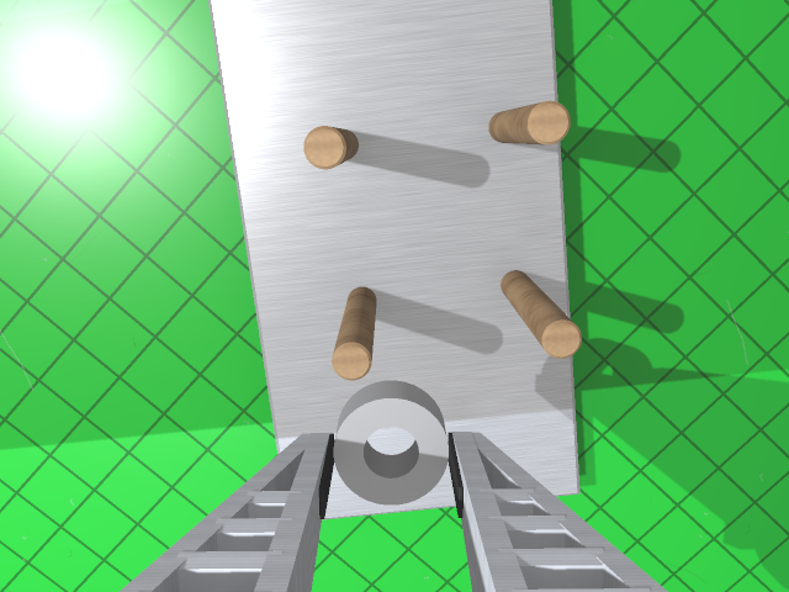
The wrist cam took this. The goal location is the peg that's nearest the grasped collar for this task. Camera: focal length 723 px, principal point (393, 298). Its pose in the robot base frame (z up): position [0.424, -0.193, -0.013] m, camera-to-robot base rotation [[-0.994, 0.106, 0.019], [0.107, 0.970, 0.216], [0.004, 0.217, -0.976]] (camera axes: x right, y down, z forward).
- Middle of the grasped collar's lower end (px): (391, 430)
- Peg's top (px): (351, 362)
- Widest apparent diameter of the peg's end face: 35 px
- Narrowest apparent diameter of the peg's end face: 33 px
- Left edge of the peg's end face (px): (334, 360)
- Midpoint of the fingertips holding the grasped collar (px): (391, 445)
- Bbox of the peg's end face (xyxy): [334, 345, 368, 378]
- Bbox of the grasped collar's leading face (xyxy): [337, 379, 444, 480]
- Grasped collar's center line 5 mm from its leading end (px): (391, 443)
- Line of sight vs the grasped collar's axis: 23°
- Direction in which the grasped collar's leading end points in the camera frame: [0.00, -0.22, 0.98]
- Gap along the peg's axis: 22 mm
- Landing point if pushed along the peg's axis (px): (391, 386)
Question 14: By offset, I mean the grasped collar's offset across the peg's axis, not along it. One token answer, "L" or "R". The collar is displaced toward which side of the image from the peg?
R
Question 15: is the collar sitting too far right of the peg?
yes
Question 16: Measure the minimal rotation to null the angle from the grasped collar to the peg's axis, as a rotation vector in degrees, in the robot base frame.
[0, 0, 0]
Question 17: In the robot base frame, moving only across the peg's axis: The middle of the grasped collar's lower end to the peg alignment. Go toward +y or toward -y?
-y
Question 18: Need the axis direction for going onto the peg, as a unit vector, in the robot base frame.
[0.00, 0.00, -1.00]
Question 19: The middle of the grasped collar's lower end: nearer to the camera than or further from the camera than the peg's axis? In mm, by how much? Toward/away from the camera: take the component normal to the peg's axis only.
4 mm further
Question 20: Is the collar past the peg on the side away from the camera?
Yes
